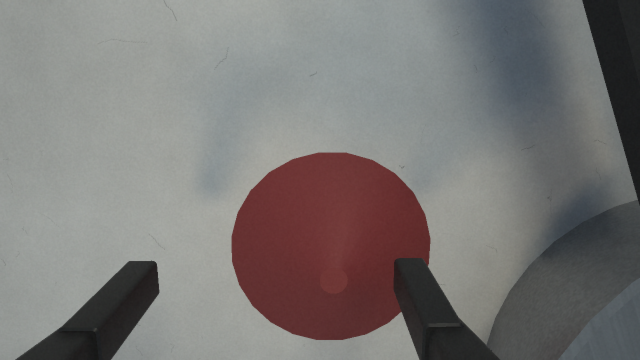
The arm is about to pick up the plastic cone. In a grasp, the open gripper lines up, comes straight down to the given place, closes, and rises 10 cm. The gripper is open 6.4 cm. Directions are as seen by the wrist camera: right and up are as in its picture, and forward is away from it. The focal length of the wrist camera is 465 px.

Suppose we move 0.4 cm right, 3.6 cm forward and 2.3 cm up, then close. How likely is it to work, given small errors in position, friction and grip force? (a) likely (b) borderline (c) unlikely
c

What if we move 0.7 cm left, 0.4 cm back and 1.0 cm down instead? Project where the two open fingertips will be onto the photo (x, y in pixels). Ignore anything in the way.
[128, 319] and [371, 316]
